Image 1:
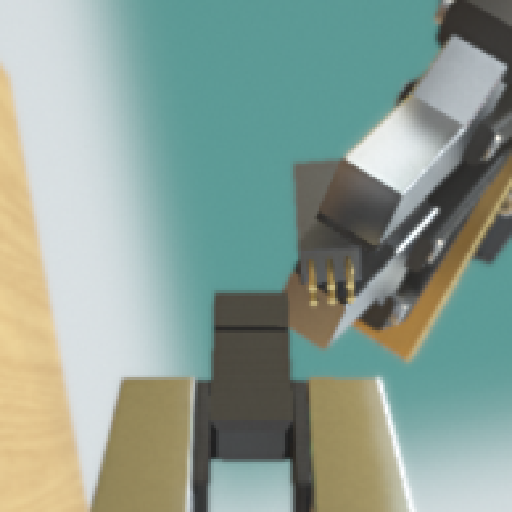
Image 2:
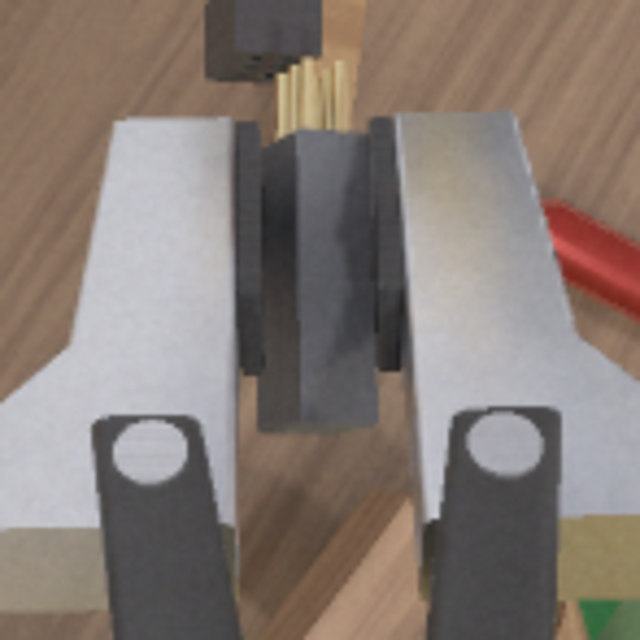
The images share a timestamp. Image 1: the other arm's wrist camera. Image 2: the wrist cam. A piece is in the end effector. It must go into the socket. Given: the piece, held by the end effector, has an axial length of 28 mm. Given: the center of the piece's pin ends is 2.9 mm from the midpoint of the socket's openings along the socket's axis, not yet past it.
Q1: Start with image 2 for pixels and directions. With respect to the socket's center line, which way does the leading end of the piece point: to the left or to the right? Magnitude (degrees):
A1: 0°

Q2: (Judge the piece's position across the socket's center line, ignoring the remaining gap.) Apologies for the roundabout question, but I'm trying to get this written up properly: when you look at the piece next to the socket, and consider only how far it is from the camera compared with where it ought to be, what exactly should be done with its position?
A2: Move it farther from the camera

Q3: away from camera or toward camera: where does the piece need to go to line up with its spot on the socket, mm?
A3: away from camera, 10.5 mm

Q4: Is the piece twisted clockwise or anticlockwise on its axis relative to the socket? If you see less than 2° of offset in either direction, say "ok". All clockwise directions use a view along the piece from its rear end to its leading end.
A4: Clockwise

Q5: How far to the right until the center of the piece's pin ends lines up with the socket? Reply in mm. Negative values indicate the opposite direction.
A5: -3.9

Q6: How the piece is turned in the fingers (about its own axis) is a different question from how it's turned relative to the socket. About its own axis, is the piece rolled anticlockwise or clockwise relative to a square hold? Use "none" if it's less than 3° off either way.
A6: Clockwise
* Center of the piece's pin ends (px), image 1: [332, 294]
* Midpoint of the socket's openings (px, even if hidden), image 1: [250, 312]
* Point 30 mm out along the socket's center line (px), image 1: [249, 181]
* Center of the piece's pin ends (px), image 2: [310, 68]
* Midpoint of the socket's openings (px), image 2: [262, 68]
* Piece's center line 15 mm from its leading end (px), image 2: [313, 260]
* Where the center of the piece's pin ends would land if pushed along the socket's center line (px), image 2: [310, 33]
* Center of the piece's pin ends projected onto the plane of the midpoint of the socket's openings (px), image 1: [333, 308]
